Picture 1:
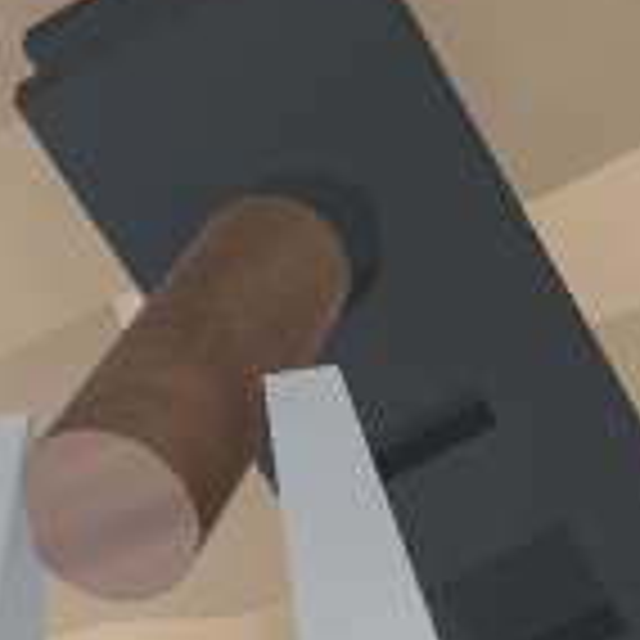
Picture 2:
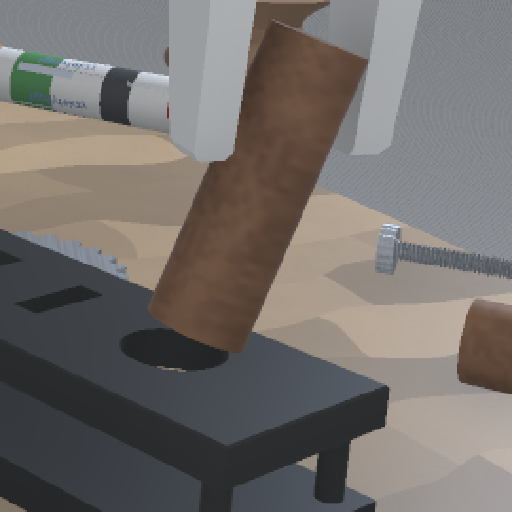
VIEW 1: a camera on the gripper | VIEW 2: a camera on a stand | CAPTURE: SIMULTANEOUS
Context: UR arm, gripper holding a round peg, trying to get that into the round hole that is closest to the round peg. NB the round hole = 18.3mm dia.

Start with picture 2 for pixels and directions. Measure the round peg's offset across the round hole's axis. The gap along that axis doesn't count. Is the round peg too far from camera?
Yes

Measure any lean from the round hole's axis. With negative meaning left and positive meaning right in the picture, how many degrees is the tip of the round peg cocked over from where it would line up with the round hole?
-18°

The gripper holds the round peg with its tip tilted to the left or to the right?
The tip is tilted to the left.

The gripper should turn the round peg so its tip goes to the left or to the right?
So the tip goes to the right.

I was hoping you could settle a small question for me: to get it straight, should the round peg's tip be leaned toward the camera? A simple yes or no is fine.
No

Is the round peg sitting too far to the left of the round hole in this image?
No
